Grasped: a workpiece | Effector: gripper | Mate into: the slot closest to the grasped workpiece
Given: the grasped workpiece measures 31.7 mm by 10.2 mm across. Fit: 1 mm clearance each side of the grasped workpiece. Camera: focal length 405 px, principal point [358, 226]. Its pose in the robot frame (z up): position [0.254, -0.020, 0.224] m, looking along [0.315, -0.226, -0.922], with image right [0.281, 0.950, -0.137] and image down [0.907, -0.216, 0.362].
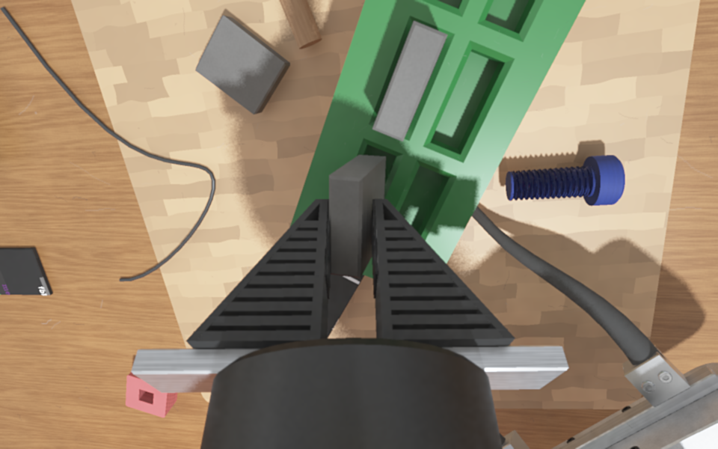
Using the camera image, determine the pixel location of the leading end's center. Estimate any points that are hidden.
[371, 196]

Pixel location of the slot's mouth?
[365, 191]

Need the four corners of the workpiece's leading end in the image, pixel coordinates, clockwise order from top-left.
[361, 156], [383, 158], [380, 234], [359, 231]

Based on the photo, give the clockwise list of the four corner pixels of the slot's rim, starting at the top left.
[366, 145], [396, 157], [364, 234], [336, 222]

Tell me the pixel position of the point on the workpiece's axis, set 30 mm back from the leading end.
[351, 220]

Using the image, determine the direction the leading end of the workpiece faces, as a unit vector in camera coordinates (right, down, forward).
[0.24, -0.32, 0.92]

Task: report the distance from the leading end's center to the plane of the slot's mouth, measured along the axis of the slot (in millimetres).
1.4 mm

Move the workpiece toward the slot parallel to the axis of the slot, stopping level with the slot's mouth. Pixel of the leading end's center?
[371, 195]

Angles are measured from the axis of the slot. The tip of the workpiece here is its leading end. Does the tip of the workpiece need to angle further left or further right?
Further left

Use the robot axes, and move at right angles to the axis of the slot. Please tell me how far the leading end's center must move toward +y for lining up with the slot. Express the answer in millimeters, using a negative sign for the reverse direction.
-1.9

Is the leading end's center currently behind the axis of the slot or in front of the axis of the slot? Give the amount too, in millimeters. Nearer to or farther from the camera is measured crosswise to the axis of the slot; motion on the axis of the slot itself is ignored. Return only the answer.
Behind, 0.6 mm

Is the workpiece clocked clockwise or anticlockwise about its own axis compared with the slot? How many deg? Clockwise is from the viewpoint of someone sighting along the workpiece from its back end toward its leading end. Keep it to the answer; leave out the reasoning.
Anticlockwise, 20 degrees

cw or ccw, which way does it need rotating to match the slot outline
cw

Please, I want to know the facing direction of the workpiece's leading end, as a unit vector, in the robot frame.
[0.06, 0.09, -0.99]

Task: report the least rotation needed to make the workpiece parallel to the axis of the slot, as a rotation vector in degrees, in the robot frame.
[-5, 4, 0]

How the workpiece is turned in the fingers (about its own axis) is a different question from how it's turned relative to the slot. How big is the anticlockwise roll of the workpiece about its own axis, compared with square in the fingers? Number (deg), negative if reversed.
-1
